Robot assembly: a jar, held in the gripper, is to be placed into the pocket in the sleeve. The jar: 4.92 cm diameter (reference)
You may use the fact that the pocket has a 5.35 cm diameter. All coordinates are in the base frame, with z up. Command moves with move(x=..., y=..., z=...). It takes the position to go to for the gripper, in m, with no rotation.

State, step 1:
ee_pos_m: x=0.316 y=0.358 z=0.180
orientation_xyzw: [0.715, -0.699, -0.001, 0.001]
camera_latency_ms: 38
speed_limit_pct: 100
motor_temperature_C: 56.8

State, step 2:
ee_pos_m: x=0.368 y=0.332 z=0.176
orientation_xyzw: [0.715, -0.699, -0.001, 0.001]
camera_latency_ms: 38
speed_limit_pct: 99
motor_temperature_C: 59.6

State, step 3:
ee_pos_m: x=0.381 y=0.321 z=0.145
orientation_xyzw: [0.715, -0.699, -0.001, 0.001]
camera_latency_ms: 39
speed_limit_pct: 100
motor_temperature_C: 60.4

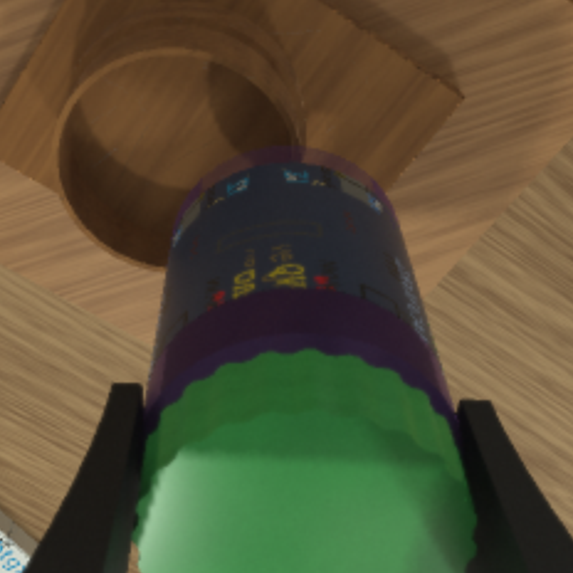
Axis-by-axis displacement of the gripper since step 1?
x=0.065 y=-0.037 z=-0.035
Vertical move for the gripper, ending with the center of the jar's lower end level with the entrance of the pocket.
move(x=0.381, y=0.321, z=0.132)
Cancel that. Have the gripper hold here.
move(x=0.381, y=0.321, z=0.145)
